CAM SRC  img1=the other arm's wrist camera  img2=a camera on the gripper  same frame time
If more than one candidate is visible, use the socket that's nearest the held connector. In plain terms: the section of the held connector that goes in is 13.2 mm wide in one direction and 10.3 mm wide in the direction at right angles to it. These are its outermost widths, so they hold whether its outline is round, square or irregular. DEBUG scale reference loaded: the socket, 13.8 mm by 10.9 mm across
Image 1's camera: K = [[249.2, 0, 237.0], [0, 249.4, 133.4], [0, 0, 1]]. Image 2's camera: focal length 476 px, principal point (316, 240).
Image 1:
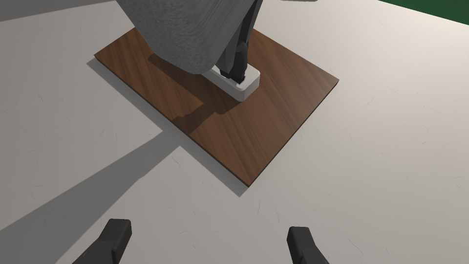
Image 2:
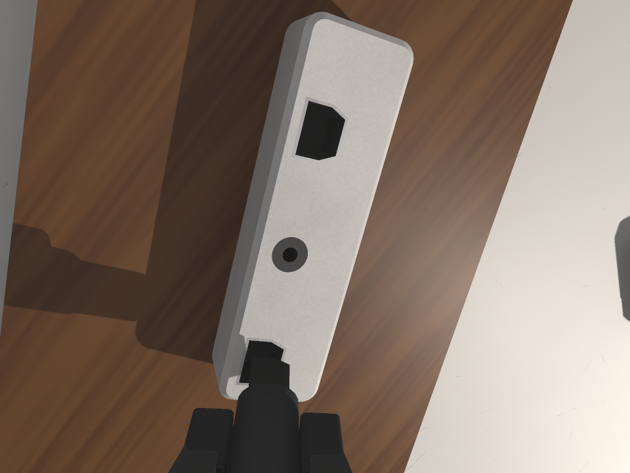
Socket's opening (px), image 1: (237, 77)
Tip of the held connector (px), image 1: (238, 72)
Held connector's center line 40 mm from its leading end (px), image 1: (236, 50)
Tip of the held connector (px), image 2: (270, 376)
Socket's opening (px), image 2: (262, 362)
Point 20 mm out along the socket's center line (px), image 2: (278, 405)
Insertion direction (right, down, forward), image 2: [-0.31, -0.30, 0.90]
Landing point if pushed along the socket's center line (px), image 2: (264, 363)
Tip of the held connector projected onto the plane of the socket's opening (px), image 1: (238, 76)
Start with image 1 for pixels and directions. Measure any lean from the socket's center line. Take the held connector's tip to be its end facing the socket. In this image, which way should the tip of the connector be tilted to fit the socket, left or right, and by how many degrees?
Left, 2 degrees
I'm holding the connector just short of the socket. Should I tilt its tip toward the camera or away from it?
Toward the camera.
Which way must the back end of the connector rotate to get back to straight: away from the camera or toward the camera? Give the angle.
Away from the camera, 17°
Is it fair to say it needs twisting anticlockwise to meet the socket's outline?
No
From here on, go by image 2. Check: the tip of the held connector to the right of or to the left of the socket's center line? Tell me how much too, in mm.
Right, 0.6 mm
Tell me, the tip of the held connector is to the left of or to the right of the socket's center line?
Right
